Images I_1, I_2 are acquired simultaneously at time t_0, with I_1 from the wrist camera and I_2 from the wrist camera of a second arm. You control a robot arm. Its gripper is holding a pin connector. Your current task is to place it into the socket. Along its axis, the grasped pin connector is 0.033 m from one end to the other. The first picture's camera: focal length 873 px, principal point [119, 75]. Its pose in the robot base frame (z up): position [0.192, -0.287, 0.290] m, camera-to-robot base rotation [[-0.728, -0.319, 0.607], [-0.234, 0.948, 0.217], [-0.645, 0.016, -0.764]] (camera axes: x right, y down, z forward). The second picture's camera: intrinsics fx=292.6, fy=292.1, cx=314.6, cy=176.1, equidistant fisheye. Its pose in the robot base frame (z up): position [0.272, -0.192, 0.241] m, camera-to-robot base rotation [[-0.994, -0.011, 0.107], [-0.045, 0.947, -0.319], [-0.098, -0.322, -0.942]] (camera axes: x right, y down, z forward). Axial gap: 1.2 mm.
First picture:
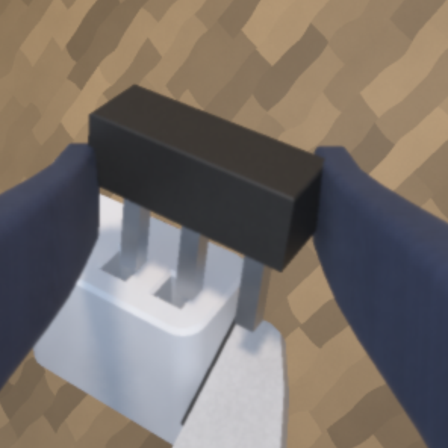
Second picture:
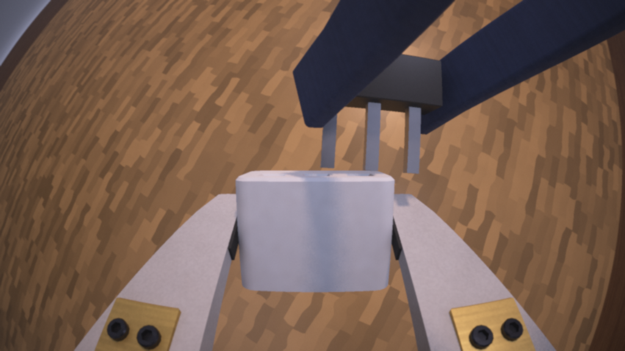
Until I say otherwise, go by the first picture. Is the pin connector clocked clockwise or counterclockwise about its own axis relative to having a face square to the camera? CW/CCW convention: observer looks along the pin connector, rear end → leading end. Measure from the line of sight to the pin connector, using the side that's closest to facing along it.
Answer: Clockwise

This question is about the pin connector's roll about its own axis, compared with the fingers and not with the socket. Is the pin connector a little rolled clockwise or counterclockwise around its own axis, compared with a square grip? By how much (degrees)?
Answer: Clockwise, 30 deg

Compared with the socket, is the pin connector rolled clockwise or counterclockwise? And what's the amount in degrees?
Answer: Counterclockwise, 1 deg

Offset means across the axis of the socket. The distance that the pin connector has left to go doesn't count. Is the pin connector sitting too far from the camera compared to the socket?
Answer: No

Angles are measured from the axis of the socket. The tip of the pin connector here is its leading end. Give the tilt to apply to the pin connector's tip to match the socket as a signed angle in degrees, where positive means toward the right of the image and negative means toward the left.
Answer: +6°

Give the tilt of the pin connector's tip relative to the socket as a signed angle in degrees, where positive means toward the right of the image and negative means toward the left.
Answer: -6°

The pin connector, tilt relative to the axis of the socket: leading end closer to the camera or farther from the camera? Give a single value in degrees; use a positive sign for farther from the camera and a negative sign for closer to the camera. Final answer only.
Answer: -2

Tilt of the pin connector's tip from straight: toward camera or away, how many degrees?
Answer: Toward, 2°
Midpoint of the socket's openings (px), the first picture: [122, 262]
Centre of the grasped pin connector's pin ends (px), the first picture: [188, 291]
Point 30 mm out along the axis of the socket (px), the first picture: [112, 130]
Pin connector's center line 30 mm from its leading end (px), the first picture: [204, 149]
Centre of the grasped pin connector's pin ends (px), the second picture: [370, 170]
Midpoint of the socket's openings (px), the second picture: [316, 174]
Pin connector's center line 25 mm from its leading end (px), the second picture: [373, 83]
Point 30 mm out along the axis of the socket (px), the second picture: [316, 66]
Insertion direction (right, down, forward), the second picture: [0.00, 0.99, 0.10]
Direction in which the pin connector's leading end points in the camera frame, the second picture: [-0.06, 1.00, 0.01]
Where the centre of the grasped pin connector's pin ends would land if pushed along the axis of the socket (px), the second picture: [370, 174]
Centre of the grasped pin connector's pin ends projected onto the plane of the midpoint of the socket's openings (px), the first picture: [188, 295]
